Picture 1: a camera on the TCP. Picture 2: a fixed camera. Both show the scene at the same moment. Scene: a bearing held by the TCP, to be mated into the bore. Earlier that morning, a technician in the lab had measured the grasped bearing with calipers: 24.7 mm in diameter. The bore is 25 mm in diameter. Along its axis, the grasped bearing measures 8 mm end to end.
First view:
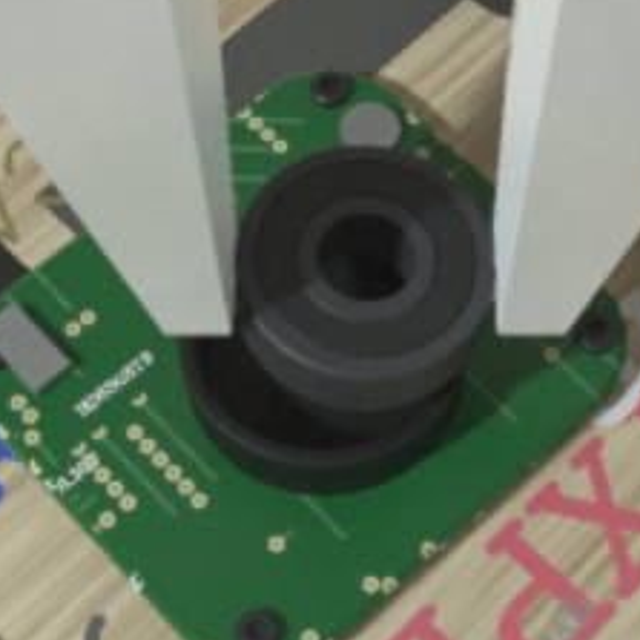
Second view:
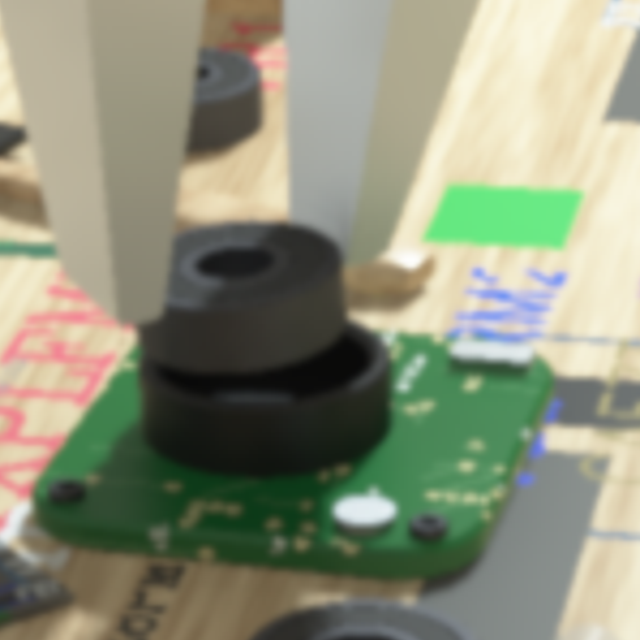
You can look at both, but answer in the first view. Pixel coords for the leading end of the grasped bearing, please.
(360, 294)
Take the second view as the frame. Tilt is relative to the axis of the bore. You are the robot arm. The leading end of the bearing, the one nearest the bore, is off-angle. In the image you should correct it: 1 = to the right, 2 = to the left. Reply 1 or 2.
2
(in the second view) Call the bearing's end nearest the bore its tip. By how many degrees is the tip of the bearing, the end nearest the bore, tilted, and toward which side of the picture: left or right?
4° to the right
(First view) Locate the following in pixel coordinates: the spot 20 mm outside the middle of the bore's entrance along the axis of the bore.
(318, 229)
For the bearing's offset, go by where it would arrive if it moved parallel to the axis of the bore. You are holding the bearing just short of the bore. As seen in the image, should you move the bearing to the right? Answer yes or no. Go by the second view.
Yes
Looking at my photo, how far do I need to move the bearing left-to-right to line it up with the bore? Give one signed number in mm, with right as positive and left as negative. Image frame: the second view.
+3 mm
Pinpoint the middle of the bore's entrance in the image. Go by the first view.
(323, 327)
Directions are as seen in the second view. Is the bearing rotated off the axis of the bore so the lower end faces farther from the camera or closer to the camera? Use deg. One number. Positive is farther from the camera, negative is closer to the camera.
2
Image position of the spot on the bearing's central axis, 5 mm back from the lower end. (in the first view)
(364, 270)
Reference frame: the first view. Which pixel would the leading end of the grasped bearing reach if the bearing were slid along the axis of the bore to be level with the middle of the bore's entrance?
(360, 317)
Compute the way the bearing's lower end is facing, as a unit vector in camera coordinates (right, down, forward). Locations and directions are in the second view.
[0.12, 0.88, 0.45]
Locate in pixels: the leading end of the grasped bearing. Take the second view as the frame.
(240, 324)
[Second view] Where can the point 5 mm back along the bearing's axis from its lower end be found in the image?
(236, 285)
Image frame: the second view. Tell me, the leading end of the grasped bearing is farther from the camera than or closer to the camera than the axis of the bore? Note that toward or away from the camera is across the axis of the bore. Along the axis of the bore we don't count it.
Closer
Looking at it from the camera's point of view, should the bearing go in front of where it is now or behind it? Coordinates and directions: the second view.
behind
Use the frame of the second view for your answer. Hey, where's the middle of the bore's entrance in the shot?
(264, 354)
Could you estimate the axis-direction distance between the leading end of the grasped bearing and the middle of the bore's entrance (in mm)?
5 mm
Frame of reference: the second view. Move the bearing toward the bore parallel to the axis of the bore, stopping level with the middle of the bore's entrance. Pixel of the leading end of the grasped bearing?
(242, 365)
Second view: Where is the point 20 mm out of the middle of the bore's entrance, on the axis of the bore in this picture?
(259, 194)
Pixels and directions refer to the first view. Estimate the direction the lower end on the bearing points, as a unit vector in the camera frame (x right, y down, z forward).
[-0.07, 0.37, 0.93]
